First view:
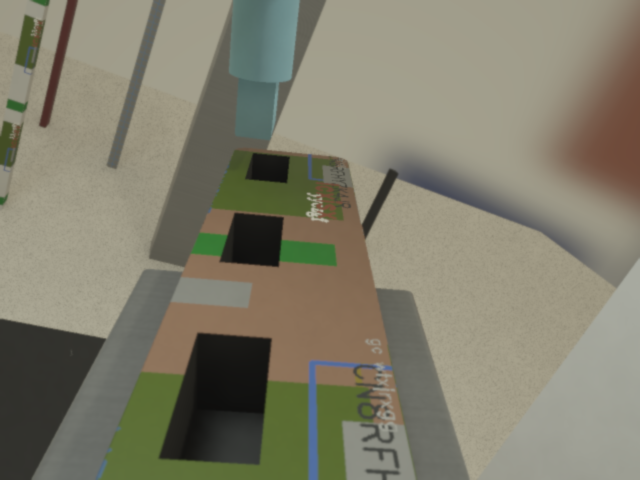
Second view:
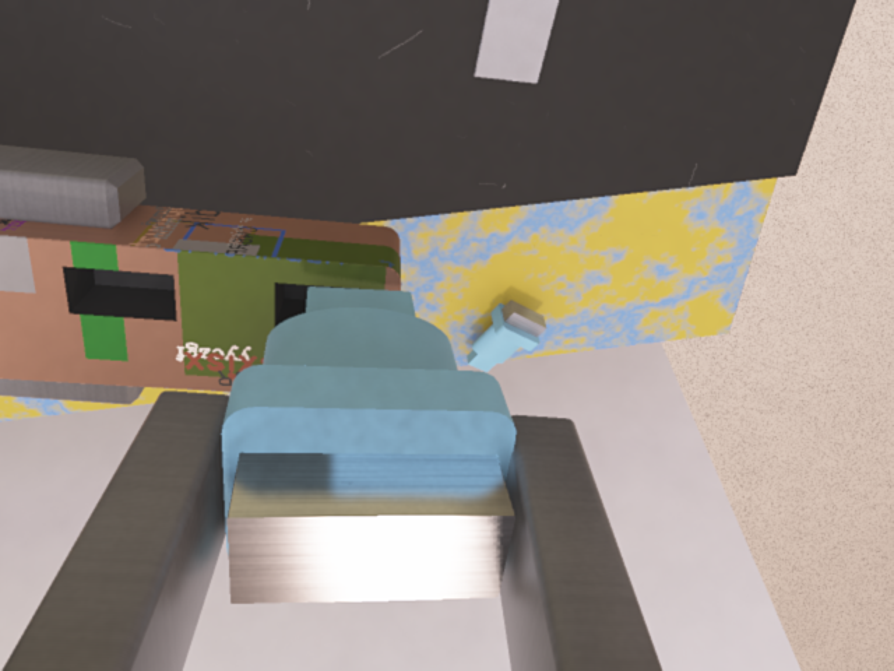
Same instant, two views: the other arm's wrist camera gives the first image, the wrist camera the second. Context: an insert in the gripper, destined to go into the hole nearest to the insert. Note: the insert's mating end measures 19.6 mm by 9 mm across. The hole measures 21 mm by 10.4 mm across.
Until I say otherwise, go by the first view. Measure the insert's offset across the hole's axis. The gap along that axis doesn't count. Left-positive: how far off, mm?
4.0 mm

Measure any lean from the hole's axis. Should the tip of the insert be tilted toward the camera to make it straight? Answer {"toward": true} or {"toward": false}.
{"toward": false}

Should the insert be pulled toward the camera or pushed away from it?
pulled

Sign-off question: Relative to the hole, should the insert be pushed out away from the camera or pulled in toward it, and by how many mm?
In toward the camera, 6.8 mm
